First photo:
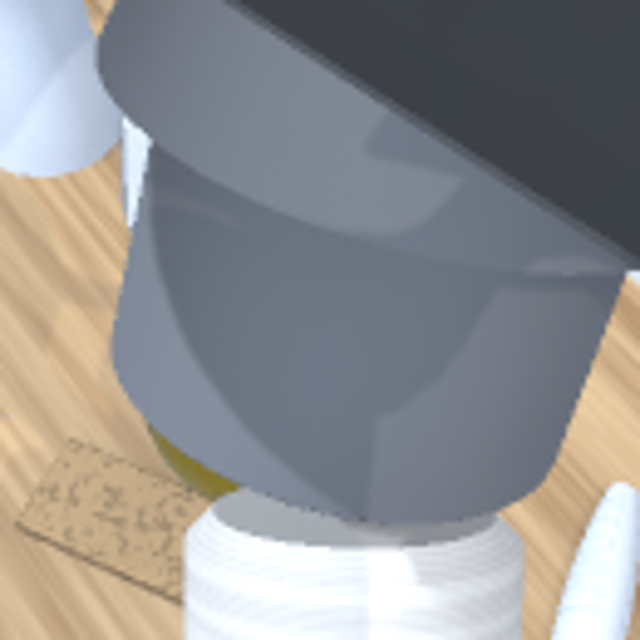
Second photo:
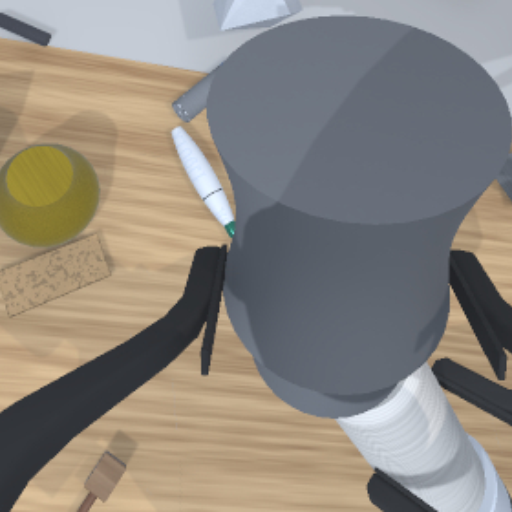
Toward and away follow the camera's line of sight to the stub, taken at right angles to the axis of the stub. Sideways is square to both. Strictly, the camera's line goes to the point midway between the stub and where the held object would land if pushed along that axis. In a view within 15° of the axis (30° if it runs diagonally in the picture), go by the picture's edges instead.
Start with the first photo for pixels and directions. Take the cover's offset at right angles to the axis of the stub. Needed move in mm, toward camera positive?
5.7 mm

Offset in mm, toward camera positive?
-5.7 mm

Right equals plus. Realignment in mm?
1.5 mm

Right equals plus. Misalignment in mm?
-1.5 mm

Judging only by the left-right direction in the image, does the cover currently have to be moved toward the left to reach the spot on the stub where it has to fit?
No

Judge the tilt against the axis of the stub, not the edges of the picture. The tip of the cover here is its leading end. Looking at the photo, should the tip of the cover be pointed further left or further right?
It should be pointed further right.

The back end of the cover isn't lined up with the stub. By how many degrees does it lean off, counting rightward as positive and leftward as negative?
+13°

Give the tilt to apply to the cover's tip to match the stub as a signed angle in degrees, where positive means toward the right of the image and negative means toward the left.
+13°

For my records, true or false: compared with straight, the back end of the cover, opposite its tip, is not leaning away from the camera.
True
